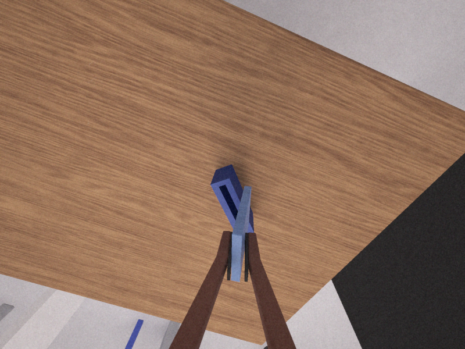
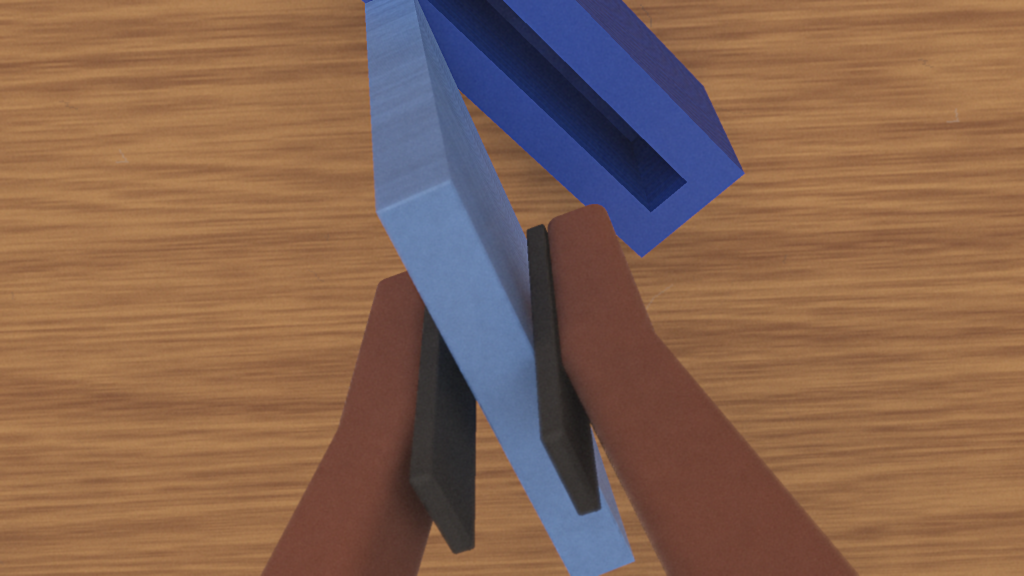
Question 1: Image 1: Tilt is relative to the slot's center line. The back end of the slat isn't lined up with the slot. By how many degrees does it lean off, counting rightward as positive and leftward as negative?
-6.8°
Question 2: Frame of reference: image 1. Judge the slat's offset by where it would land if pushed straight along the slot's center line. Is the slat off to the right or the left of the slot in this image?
The right
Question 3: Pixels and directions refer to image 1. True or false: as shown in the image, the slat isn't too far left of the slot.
True
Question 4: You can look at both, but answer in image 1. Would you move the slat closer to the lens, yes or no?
No
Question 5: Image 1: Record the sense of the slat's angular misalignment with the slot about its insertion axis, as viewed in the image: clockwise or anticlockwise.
clockwise
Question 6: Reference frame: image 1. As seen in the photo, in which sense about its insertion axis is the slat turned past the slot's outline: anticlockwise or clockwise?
clockwise
